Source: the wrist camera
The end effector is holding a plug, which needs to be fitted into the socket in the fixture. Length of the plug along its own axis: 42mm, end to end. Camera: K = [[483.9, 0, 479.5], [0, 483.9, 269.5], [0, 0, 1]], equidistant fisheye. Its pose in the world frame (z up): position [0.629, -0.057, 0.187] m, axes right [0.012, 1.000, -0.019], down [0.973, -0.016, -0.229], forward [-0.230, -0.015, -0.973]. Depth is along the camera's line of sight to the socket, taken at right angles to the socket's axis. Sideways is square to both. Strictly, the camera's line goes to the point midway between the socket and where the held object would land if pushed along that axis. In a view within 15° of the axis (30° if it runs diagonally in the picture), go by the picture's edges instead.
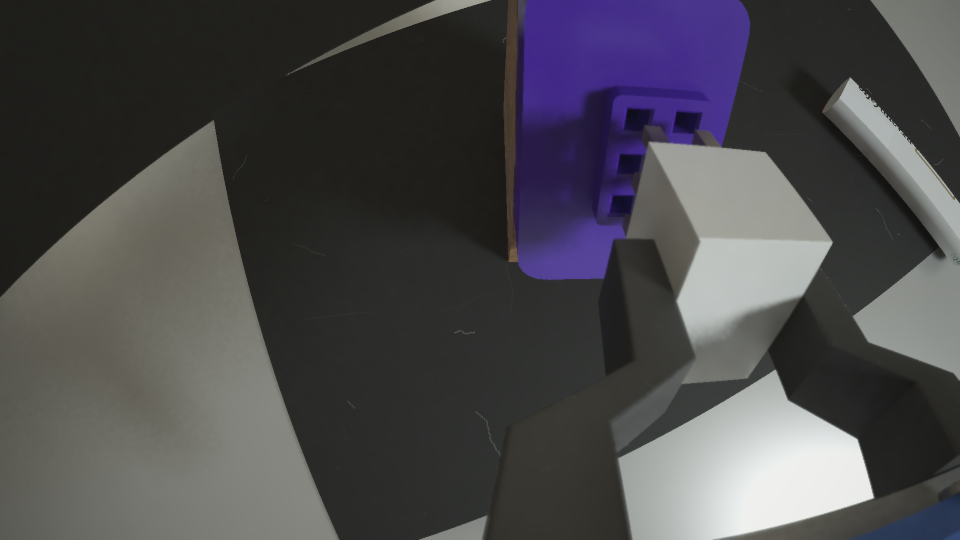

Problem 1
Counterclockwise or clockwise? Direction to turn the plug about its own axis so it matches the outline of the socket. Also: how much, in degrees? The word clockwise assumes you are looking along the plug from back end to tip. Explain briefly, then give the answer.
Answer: Across its tip, its midline runs from (632, 179) to (694, 182)
Matched to the socket, that would run from (632, 179) to (694, 181)
So it's rolled about 1° clockwise
Answer: Counterclockwise, 1°

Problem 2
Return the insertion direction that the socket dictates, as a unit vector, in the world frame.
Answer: [-0.84, 0.00, -0.54]

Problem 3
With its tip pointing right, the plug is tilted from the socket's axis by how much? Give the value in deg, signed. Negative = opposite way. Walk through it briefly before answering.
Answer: Tip at (664, 180)
30 mm back along its center line: (708, 272)
If it were straight, that would be at (708, 272)
The difference has a component of 0.0 px right
At about 5.24 px/mm, that's 0.0 / 5.24 = 0.0 mm
Its back end leans asin(0.0 / 30) = 0° that way
Answer: 0

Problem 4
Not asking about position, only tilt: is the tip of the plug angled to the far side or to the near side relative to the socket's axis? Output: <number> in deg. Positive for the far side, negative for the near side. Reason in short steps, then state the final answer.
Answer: Tip at (664, 180)
30 mm back along its center line: (708, 272)
If it were straight, that would be at (708, 272)
The difference has a component of 0.0 px to the far side
At about 3.4 px/mm, that's 0.0 / 3.4 = 0.0 mm
Its back end leans asin(0.0 / 30) = 0° that way
Answer: 0

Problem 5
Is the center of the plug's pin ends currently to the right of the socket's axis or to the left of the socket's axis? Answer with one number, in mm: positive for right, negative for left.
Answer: 0.8

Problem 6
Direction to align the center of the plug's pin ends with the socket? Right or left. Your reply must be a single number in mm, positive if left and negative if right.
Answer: 0.8

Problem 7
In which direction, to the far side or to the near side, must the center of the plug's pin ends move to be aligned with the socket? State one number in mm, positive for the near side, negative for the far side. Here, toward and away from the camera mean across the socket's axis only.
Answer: -0.1

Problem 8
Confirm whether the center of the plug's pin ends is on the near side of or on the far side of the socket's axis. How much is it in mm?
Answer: Near side, 0.1 mm

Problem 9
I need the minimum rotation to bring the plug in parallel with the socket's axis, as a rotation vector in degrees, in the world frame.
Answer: [0, 0, 0]

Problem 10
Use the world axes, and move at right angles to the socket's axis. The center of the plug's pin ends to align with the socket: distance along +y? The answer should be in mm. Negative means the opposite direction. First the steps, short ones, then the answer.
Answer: Move right ≈ -0.8 mm, along [-0.30, 0.83, 0.48]
Move to the far side ≈ 0.1 mm, along [0.44, 0.57, -0.70]
y: -0.8 × 0.83 + 0.1 × 0.57 = -0.6 mm
Answer: -0.6

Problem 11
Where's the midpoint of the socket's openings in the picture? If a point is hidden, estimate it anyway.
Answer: (653, 166)

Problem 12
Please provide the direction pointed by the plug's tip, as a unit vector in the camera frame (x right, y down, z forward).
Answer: [0.00, -0.70, 0.72]

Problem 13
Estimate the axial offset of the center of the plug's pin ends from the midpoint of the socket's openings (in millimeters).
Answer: 6.8 mm

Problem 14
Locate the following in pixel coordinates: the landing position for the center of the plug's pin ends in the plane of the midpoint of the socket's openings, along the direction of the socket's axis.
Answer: (656, 164)
